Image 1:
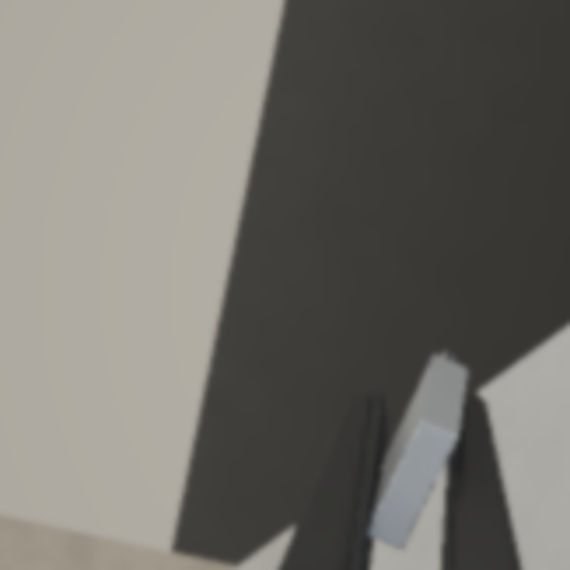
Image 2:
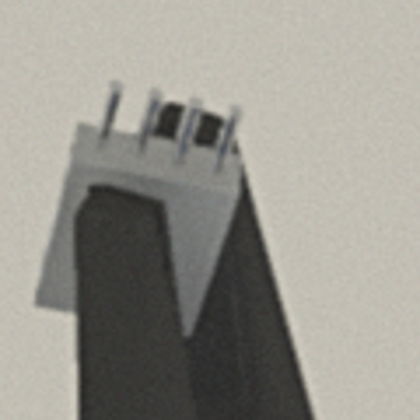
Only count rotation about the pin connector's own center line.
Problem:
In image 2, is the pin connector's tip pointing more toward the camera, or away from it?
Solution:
toward
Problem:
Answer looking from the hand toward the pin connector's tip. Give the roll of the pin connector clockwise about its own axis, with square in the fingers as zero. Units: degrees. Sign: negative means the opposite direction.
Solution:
24.8
